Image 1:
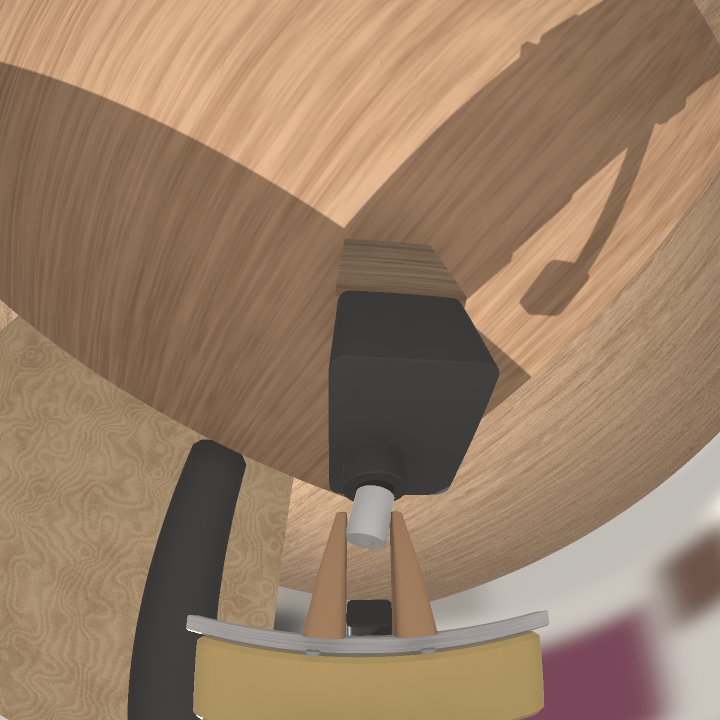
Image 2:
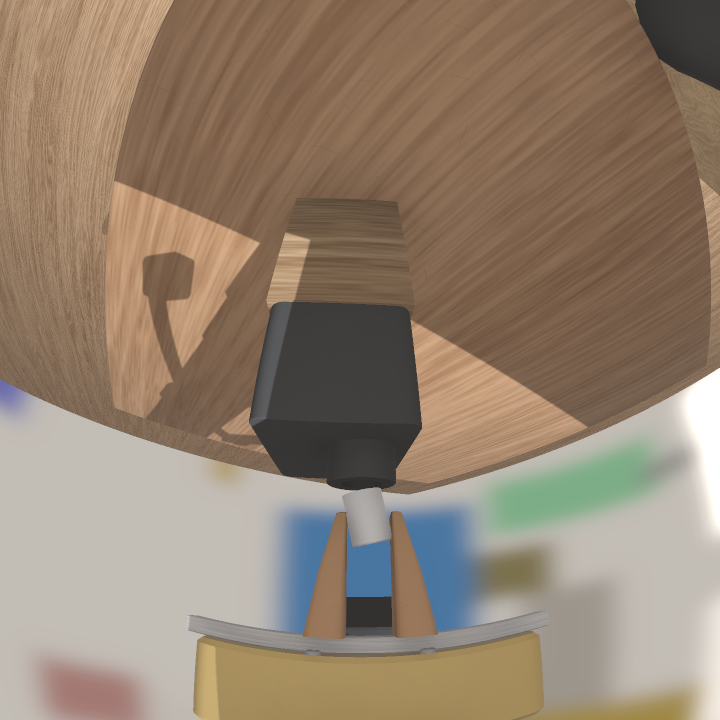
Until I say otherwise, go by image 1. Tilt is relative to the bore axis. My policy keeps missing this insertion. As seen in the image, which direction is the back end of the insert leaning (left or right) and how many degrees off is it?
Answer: Left, 11.9 degrees
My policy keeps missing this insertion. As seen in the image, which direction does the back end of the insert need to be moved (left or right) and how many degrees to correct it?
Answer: Right, 11.9 degrees
